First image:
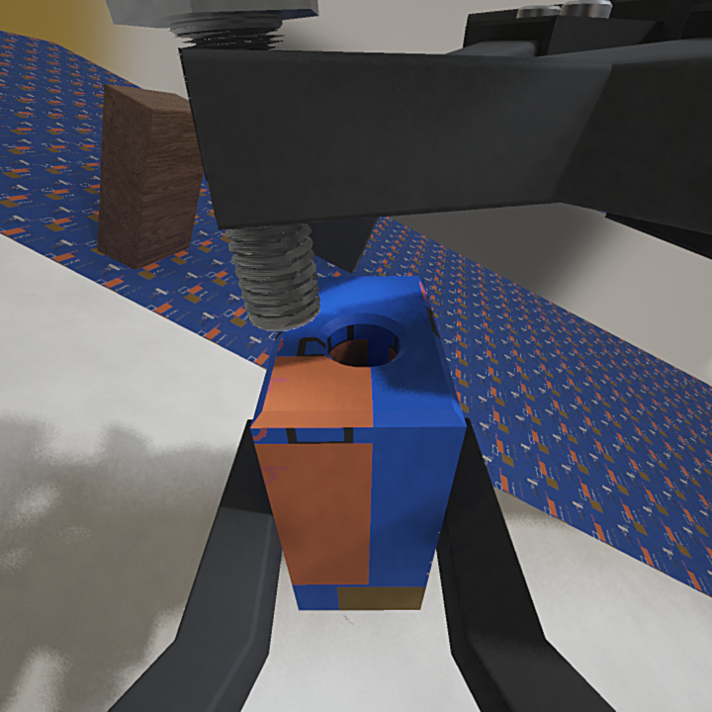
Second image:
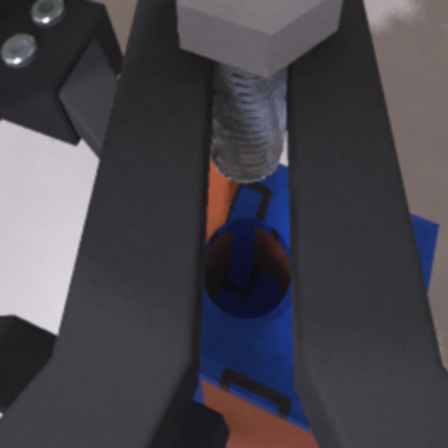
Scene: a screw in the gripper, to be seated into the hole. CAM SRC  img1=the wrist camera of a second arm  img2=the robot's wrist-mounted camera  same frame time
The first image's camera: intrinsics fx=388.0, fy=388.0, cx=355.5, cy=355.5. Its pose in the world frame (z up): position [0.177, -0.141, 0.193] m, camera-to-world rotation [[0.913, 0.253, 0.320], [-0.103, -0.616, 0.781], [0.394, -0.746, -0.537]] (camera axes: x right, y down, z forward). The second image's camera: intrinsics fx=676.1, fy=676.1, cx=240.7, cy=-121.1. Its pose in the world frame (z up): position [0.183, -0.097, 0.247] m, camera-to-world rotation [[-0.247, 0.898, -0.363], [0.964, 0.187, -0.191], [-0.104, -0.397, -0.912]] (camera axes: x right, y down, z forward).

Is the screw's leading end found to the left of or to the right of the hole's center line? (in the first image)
Left
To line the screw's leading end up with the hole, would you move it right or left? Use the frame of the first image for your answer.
Right
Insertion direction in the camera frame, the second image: [0.00, 0.73, 0.69]
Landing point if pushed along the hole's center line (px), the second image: [245, 172]
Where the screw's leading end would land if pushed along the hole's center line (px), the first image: [291, 355]
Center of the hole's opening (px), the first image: [363, 337]
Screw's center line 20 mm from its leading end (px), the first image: [240, 88]
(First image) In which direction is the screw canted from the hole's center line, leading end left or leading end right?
Right
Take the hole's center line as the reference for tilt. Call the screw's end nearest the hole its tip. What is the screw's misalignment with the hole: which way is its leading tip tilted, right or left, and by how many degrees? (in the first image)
Right, 3 degrees
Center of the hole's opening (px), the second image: [246, 262]
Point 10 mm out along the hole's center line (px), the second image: [247, 225]
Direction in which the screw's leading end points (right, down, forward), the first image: [0.06, 0.78, 0.62]
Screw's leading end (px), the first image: [285, 312]
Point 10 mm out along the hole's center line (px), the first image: [363, 262]
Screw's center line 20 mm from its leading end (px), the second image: [251, 31]
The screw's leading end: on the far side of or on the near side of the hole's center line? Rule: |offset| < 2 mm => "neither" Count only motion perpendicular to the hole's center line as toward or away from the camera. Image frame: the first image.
Near side
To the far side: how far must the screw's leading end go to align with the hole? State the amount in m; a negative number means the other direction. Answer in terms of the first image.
+0.0026
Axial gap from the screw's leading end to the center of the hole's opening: 0.0059 m
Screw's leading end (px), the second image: [245, 147]
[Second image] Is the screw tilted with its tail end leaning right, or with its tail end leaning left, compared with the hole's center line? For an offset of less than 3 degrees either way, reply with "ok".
ok
